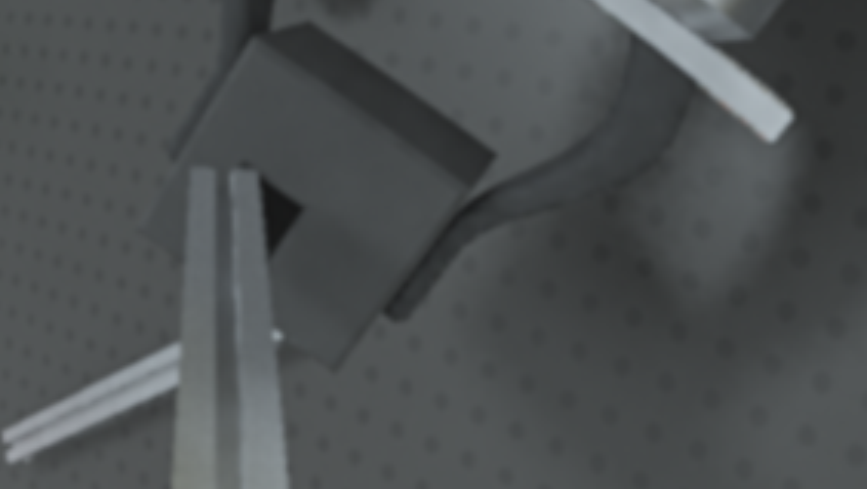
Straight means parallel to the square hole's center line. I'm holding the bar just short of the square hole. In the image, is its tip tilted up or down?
Up

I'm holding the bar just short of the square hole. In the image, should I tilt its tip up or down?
Down

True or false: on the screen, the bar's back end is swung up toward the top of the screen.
False

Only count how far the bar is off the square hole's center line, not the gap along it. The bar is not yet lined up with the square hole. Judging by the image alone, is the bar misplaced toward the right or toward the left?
Toward the left

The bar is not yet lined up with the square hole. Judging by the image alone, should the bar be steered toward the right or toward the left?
Toward the right

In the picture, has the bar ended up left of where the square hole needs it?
Yes

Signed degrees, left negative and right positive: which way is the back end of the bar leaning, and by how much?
+19°

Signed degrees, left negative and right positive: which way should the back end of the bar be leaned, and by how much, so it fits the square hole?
-19°

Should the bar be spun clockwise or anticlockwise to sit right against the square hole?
clockwise

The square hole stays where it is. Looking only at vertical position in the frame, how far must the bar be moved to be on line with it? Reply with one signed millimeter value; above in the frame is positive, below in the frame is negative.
-4.2 mm

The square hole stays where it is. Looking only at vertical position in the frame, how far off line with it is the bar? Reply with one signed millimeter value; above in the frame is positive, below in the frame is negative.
+4.2 mm

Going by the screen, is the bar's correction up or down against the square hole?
The correction is down on the screen.
